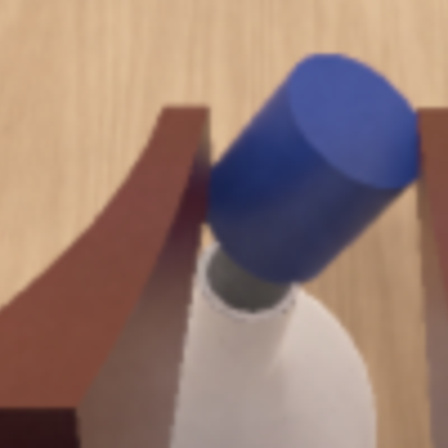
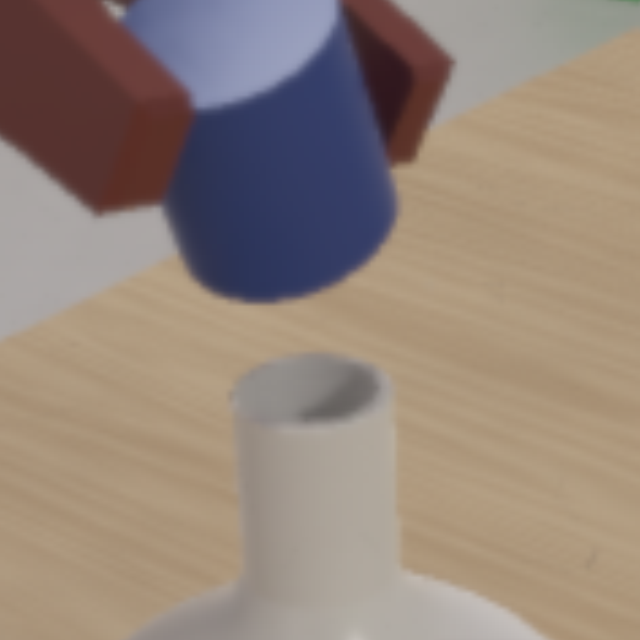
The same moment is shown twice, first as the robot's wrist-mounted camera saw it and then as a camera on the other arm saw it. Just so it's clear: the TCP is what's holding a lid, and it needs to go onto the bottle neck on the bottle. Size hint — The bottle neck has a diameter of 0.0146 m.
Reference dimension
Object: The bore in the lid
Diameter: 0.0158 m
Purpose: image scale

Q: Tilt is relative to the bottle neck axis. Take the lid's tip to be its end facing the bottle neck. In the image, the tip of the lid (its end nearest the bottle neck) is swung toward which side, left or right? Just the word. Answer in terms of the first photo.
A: left
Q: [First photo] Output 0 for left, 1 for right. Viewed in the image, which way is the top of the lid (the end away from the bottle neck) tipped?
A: 1
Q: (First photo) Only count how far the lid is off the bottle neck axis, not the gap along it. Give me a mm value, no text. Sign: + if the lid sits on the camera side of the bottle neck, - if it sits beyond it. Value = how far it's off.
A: 1.7
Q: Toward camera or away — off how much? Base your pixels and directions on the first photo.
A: 1.7 mm toward the camera.
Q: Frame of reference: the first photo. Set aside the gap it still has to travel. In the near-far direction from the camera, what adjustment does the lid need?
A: Move it farther from the camera.
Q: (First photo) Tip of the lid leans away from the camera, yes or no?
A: No
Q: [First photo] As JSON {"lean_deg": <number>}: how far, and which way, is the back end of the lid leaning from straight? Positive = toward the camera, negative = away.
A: {"lean_deg": -6}
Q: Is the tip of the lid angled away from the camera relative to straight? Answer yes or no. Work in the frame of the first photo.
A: no
